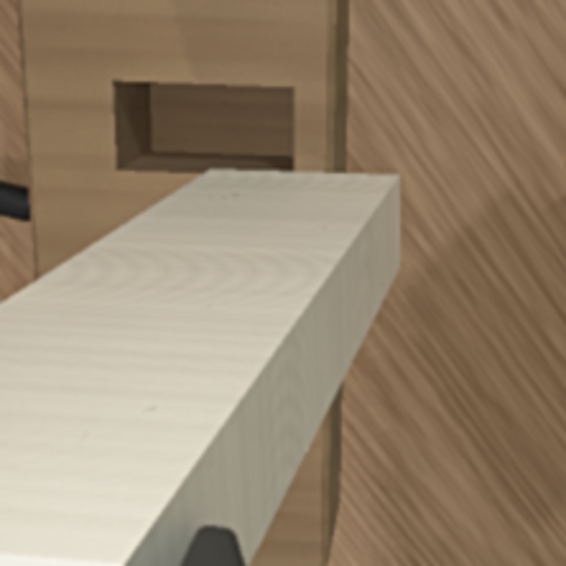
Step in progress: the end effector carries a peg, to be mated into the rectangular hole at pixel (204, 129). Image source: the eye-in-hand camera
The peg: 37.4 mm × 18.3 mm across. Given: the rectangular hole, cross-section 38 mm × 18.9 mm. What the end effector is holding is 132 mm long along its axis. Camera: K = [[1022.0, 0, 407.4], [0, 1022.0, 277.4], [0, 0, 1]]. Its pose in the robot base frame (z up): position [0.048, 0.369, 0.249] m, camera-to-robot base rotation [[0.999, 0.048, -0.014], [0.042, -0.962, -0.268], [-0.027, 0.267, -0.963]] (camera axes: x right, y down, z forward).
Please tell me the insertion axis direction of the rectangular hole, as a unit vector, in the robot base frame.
[0.00, 0.00, -1.00]
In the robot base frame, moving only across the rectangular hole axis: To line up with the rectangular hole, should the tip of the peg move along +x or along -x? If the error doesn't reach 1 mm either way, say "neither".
-x
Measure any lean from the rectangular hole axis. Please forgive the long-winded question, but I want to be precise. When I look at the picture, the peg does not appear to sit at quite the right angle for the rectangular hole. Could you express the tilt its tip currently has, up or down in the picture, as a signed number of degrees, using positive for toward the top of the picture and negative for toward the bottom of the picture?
+3°
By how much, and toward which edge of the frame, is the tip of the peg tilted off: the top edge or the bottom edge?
3° toward the top edge
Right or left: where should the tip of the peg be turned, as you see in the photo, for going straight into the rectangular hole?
left
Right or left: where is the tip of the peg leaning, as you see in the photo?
right
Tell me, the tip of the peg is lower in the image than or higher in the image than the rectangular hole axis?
Lower
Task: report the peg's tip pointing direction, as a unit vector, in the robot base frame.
[0.12, 0.05, -0.99]
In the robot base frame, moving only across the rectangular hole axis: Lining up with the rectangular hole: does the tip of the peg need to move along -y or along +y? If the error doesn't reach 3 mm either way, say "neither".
+y
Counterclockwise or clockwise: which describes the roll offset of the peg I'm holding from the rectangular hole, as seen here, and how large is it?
Counterclockwise, 2°.
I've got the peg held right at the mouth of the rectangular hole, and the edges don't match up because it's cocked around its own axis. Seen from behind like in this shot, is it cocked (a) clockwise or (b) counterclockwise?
b
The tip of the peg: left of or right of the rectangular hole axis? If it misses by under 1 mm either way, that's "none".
Right
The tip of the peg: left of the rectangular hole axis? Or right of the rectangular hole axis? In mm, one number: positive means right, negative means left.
23
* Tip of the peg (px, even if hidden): (307, 216)
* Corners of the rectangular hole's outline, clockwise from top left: (112, 80), (295, 87), (294, 177), (116, 170)
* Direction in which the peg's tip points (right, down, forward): [0.14, -0.31, 0.94]
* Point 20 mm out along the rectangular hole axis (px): (181, 142)
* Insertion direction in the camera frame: [0.03, -0.27, 0.96]
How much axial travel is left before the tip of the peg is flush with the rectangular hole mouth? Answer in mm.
Hard to tell when looking along the axis: about 0 to 23 mm. A side view would help.
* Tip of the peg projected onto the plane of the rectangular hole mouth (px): (317, 199)
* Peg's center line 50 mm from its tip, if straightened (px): (266, 286)
